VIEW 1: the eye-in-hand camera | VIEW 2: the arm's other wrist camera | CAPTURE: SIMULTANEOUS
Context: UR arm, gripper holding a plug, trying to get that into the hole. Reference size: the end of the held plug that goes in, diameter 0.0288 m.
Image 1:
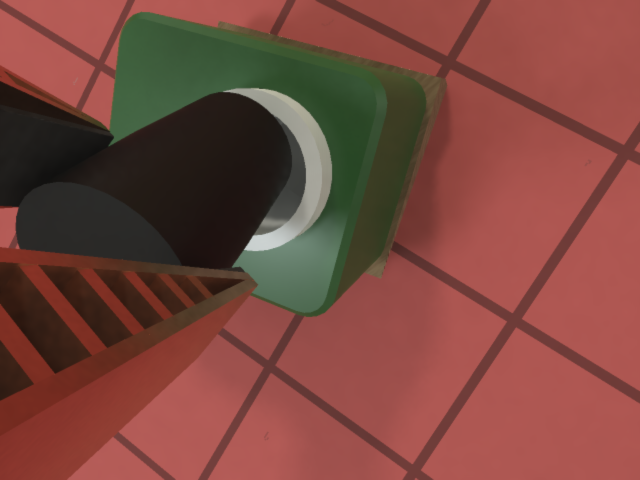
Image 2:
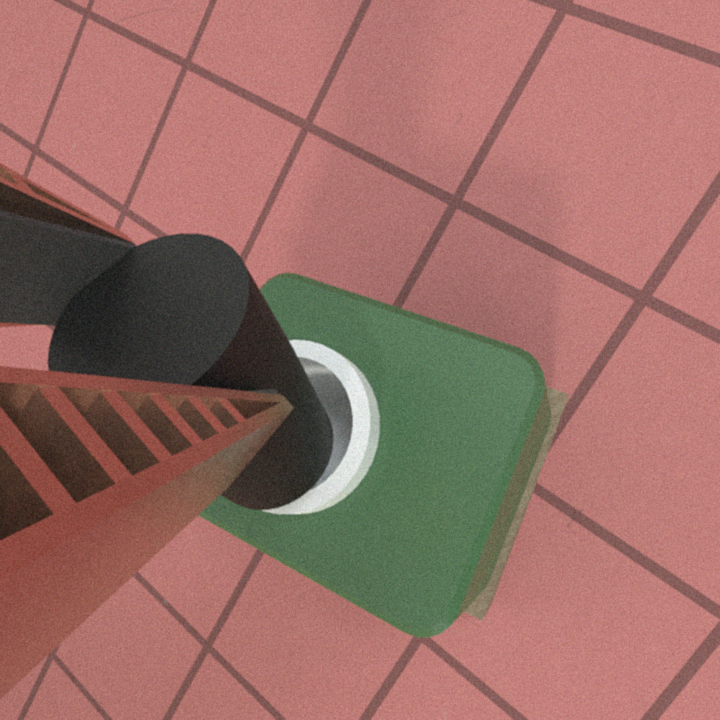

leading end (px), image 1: (236, 150)
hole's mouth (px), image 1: (246, 172)
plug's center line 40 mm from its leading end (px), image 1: (122, 254)
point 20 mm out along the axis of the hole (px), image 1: (196, 185)
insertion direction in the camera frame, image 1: [0.35, -0.23, 0.91]
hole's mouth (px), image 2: (287, 424)
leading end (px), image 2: (272, 447)
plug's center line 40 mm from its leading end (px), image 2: (165, 336)
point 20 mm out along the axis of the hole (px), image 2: (237, 410)
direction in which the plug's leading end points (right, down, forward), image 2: [0.26, 0.52, 0.81]
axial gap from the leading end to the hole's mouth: 4 mm
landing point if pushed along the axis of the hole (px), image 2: (282, 449)
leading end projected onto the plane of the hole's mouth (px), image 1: (245, 148)

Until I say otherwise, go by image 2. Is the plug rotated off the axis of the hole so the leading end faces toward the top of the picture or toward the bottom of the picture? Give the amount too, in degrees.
down, 19 degrees

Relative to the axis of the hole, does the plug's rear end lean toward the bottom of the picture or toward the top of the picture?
up

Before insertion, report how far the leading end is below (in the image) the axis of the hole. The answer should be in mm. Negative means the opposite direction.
+5

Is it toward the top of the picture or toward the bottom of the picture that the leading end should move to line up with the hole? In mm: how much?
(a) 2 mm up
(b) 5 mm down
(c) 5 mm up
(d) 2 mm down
c
